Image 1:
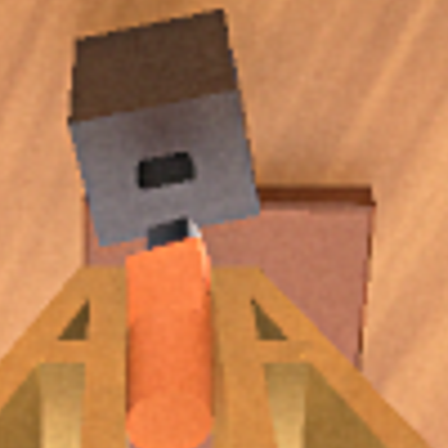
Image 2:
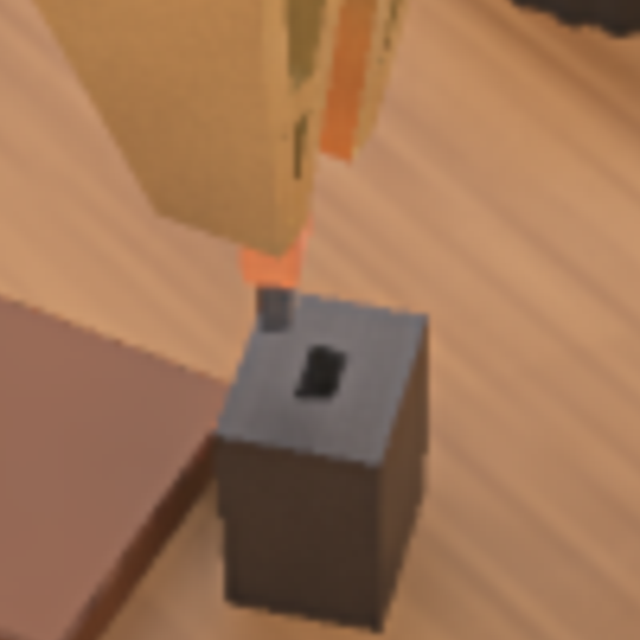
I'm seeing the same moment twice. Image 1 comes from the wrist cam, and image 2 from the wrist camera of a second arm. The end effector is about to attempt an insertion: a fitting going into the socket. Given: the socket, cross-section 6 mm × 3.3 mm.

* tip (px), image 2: [279, 310]
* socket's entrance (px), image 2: [322, 373]
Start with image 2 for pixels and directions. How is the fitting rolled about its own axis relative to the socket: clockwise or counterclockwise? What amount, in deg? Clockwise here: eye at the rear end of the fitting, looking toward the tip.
counterclockwise, 6.2 deg
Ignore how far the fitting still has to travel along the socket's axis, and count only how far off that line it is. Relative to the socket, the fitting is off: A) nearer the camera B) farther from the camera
B
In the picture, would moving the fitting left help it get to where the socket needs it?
No
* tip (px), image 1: [171, 232]
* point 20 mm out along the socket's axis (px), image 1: [169, 269]
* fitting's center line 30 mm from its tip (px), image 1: [169, 409]
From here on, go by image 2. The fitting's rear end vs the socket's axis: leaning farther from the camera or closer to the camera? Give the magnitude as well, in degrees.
farther, 1.4 deg
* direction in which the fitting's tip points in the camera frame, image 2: [-0.07, 0.70, 0.71]
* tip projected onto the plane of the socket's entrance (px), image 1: [169, 202]
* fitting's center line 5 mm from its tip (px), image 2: [277, 266]
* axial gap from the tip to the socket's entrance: 6.4 mm
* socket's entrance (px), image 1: [165, 170]
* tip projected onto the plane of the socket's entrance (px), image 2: [281, 363]
